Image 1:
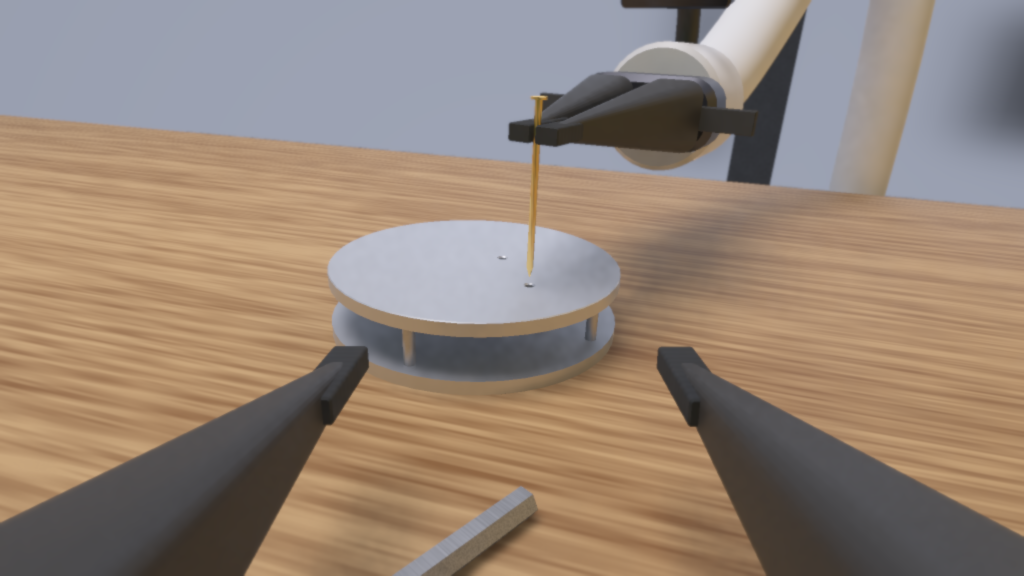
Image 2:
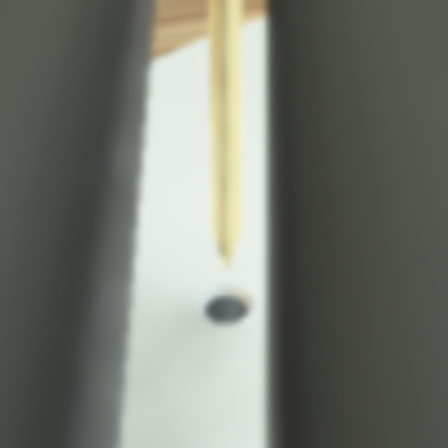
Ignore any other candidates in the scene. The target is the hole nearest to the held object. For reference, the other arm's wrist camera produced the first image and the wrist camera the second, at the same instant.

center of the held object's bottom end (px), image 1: (529, 276)
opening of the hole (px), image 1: (529, 285)
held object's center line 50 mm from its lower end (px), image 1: (535, 157)
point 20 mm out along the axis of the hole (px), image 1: (531, 240)
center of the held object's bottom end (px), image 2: (227, 268)
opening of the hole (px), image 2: (225, 304)
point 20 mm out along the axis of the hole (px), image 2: (224, 113)
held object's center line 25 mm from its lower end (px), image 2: (225, 25)
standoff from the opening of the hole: 3.8 mm
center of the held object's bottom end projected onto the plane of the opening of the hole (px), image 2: (227, 303)
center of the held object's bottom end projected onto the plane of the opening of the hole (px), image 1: (528, 285)
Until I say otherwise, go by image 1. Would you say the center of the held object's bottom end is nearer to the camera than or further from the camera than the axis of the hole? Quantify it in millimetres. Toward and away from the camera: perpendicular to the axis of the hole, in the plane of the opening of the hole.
0.0 mm
